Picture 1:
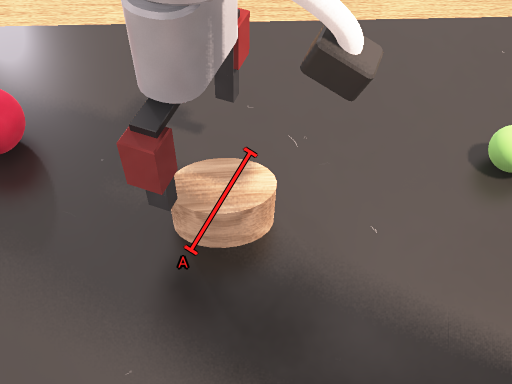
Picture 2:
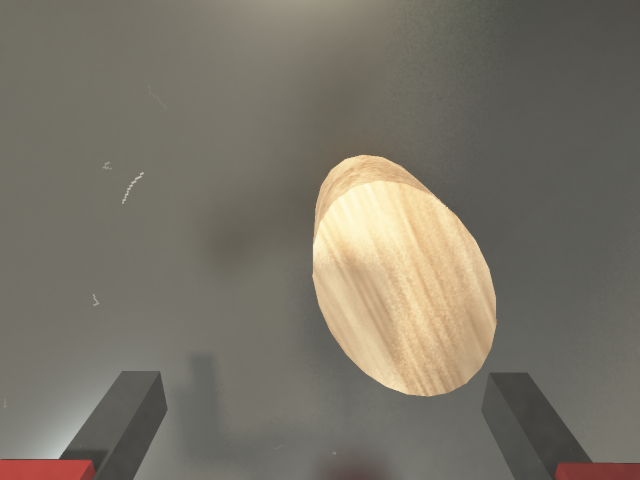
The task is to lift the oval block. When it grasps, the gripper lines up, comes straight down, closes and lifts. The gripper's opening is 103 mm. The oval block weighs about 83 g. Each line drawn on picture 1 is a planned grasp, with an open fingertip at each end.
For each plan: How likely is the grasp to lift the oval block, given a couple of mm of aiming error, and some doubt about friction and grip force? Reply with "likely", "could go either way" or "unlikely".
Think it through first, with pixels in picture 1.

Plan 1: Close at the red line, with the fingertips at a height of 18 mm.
Open fingertips: (190, 250) and (250, 152)
Way in: clear.
The fingers overlap it by 26 mm from their tips.
Width at the pads: 55 mm
Once gripped, the pads press on it about 5° from head-on.
Weight: about 83 g
Center of mass: (223, 203), 4 mm horizontally from the middle of where it's gripped
The pads can hold that.
Answer: likely
